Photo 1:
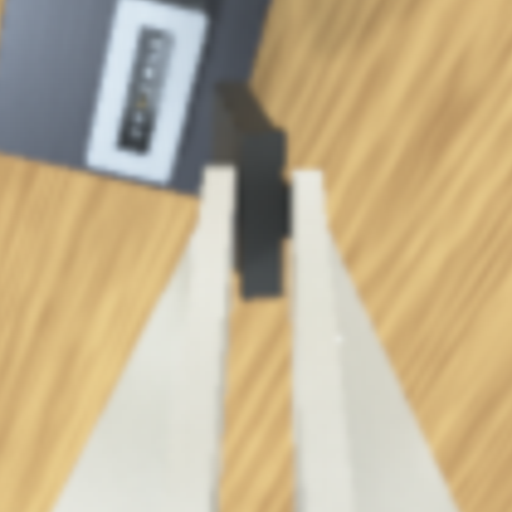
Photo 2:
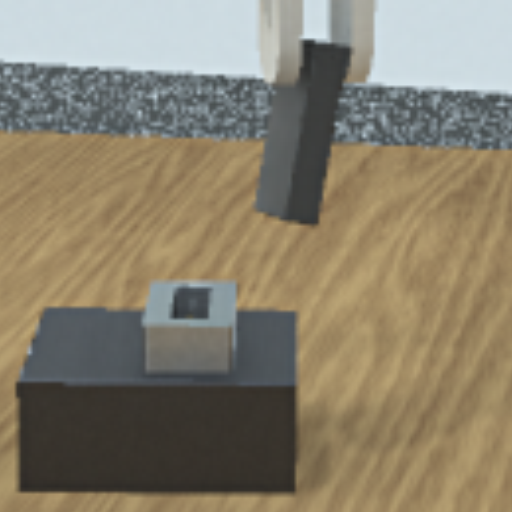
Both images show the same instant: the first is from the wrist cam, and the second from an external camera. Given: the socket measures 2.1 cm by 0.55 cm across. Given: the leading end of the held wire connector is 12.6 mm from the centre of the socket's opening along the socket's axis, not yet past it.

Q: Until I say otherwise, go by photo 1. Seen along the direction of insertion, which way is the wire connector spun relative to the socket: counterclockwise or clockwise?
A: It's spun counterclockwise.

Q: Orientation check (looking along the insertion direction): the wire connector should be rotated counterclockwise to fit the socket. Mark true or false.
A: False

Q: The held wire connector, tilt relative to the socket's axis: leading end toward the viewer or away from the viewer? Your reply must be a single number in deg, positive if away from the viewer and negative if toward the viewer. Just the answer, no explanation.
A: 9

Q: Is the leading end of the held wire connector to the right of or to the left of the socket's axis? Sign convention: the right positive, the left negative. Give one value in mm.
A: 14

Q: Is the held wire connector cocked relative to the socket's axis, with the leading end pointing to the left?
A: Yes

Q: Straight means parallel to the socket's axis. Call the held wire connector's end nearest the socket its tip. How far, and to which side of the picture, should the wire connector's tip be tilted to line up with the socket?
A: 10° to the right

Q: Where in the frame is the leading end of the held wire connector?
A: (229, 150)

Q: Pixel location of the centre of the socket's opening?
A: (144, 92)

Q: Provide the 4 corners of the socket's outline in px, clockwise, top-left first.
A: (140, 24), (177, 32), (148, 157), (113, 149)

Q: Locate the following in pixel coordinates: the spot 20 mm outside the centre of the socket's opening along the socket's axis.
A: (130, 151)

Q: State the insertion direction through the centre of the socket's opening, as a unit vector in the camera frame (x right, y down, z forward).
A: [0.02, -0.47, 0.88]

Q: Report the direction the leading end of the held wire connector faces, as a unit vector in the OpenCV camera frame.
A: [-0.17, -0.35, 0.92]

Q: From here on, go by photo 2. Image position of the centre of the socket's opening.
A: (191, 302)

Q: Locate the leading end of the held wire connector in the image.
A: (284, 218)

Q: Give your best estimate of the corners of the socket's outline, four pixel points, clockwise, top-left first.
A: (175, 286), (212, 286), (207, 319), (169, 319)

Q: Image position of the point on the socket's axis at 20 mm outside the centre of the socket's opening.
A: (191, 167)

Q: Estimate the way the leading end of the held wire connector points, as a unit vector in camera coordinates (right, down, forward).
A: [-0.17, 0.97, 0.15]

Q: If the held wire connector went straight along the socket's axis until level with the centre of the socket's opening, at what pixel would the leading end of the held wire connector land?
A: (283, 303)

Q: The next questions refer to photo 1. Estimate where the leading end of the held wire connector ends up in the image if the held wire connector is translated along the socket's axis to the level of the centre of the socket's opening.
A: (232, 113)

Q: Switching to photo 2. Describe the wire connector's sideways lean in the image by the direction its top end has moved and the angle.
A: Right, 10°

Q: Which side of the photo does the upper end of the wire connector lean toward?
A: The right.
